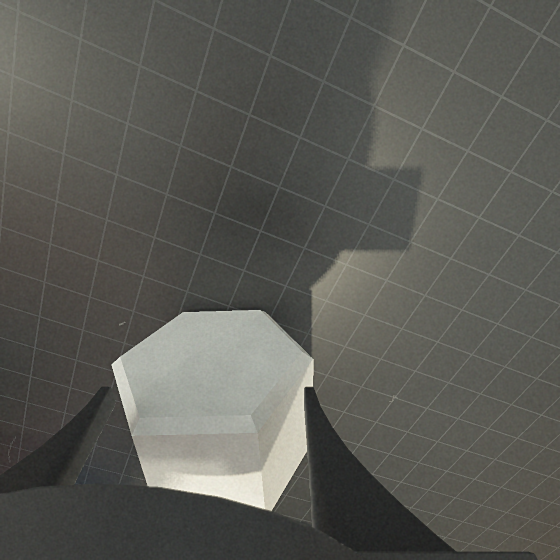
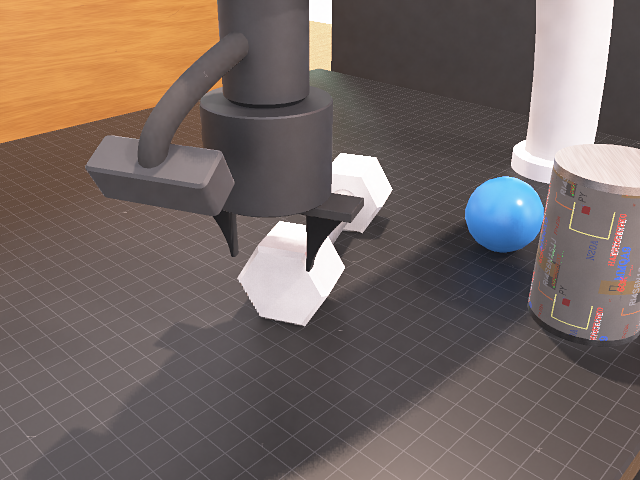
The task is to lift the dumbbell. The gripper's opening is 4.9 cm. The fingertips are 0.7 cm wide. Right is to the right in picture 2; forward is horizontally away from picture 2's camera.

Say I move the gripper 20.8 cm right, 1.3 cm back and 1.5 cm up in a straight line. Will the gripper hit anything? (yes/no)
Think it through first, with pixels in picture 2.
Path of the gripper's tip: (271, 262) to (615, 253)
Height above the table: 4.9 cm to 6.4 cm
After 1.0 cm, a finger hits the dumbbell at (254, 251).
Answer: yes
